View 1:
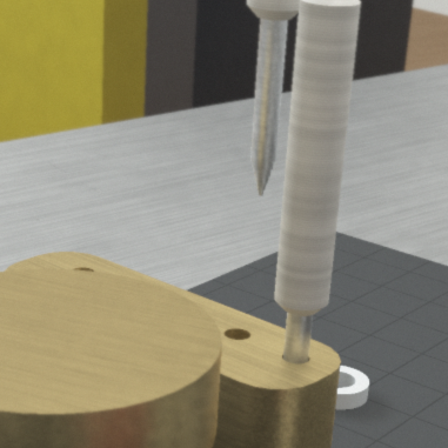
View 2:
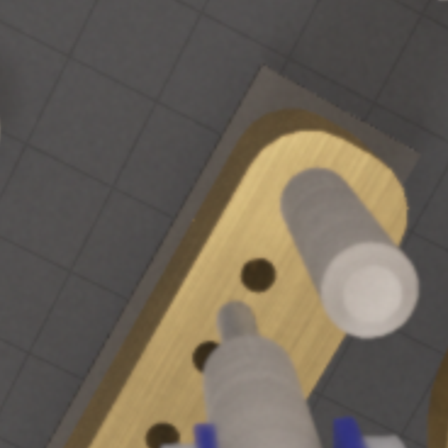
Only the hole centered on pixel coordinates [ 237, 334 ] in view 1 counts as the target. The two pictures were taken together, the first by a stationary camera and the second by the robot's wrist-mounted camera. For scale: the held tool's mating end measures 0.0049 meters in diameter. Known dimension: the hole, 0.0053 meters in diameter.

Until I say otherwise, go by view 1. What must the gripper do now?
Shift the held tool 2 mm left and 5 mm closer to the camera. Then slide it straight in.
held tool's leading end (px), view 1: (260, 195)
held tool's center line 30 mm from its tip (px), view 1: (272, 35)
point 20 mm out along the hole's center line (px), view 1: (244, 238)
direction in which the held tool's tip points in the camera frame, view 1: [-0.05, 0.89, 0.46]
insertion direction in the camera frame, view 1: [-0.05, 0.89, 0.46]
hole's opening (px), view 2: (258, 275)
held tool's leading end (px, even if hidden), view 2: (232, 306)
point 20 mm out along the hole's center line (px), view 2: (268, 306)
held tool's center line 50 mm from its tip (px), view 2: (258, 420)
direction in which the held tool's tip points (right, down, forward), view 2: [0.00, -0.25, 0.97]
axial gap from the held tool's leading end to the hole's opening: 27 mm
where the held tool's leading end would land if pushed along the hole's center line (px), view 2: (222, 263)
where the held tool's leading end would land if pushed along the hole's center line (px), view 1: (250, 324)

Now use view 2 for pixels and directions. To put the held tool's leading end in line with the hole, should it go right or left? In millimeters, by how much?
right, 5 mm

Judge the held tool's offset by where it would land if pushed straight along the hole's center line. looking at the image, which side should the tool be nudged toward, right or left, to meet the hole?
right
